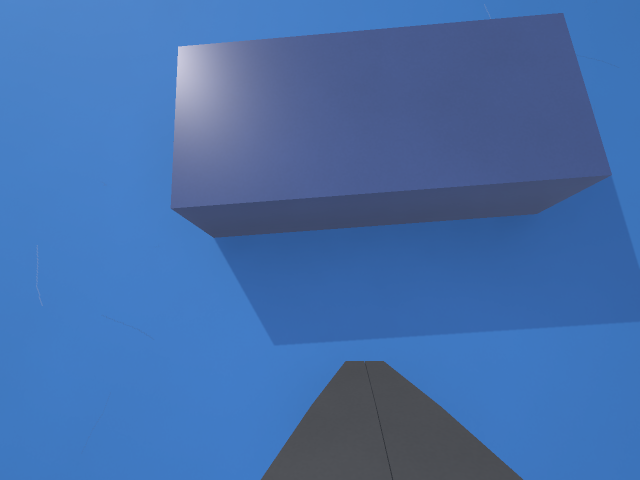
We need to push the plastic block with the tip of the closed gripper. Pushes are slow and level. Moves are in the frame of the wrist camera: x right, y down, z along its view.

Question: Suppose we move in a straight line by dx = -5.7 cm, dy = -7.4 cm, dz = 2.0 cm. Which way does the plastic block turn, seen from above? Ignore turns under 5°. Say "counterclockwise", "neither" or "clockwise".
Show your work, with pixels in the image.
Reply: The push goes from (364, 366) to (211, 155).
In the image, it goes mostly up.
The center of mass is at (370, 136). Projected to the push's height, it's at (367, 150).
The push's line passes left of the center of mass.
Pushing up, left of the center of mass, turns it clockwise.
Answer: clockwise
